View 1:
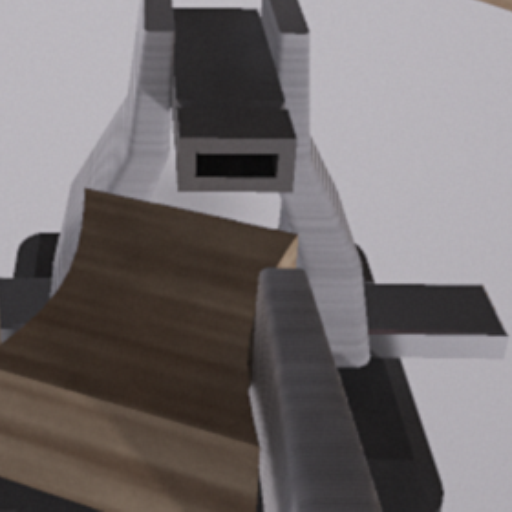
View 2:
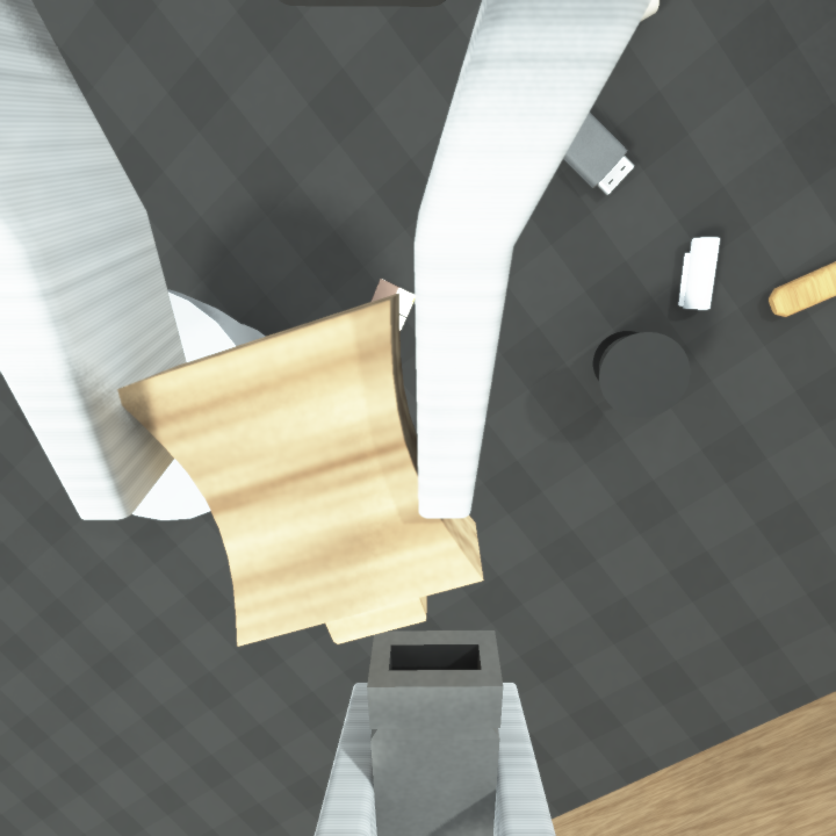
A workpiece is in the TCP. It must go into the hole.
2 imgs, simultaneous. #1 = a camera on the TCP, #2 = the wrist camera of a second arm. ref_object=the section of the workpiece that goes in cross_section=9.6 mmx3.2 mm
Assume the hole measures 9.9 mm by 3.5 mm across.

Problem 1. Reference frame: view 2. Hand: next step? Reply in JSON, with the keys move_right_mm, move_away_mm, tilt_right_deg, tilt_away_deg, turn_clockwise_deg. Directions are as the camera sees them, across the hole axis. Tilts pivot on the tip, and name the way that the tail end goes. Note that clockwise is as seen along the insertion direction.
{"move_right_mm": 5.4, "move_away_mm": 1.9, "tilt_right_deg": 17, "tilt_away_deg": -7, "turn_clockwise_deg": 0}

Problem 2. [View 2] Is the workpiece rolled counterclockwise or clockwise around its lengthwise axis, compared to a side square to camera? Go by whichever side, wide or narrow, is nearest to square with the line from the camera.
clockwise
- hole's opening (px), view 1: [236, 165]
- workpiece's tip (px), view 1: [196, 223]
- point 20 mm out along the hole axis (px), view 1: [261, 302]
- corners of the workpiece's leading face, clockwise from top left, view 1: [158, 202], [237, 220], [235, 244], [157, 226]
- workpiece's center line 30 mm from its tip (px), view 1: [108, 457]
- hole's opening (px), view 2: [434, 657]
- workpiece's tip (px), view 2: [382, 622]
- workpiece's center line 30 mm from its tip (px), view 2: [266, 338]
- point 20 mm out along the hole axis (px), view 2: [434, 499]
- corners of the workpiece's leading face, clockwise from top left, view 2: [343, 623], [426, 601], [425, 620], [337, 644]
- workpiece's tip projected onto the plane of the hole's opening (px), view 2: [385, 674]
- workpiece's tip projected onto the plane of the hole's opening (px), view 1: [192, 180]

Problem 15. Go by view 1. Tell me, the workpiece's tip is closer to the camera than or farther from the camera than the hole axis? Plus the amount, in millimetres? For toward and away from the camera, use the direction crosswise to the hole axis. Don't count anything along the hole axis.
farther, 1.4 mm

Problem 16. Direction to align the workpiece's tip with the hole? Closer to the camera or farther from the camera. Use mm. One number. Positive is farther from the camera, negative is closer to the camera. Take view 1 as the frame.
-1.4
